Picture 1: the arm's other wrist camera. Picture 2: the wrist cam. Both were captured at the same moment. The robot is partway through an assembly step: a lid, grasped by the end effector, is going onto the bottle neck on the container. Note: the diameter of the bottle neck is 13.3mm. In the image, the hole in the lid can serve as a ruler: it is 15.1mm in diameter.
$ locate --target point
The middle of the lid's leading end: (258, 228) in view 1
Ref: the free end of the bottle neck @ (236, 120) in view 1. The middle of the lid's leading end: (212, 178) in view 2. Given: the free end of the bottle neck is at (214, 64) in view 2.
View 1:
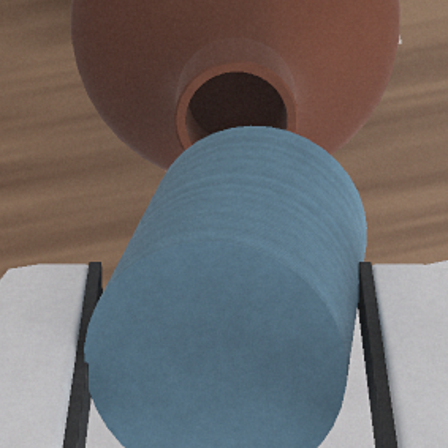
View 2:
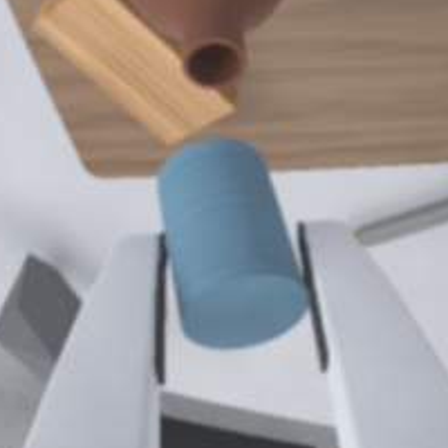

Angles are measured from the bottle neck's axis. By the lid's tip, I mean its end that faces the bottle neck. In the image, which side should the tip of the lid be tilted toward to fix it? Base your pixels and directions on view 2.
Right
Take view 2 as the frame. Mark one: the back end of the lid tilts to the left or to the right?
right
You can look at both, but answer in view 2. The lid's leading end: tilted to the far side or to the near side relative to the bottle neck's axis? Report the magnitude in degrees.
0.0°
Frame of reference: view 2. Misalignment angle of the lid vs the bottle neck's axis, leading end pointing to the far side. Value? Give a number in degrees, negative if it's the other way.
0.0
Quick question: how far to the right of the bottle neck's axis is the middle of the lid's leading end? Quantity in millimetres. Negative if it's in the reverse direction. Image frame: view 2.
-1.8
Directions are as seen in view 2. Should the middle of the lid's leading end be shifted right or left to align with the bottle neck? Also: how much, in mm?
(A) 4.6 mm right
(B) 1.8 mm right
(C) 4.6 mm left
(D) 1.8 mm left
B
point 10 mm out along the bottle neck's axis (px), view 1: (236, 150)
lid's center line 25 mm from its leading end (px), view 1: (219, 350)
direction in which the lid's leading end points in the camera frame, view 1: [0.13, -0.21, 0.97]
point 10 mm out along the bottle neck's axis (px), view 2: (216, 97)
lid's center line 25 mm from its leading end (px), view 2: (242, 300)
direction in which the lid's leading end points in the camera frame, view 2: [-0.20, -0.65, 0.73]
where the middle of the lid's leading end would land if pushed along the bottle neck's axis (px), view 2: (205, 65)
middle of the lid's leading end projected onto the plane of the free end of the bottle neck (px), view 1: (253, 121)
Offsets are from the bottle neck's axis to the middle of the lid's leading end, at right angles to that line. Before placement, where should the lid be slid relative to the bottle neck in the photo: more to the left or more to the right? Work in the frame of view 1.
It should be slid more to the left.
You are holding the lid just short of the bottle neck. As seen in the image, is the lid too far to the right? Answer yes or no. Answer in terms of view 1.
Yes
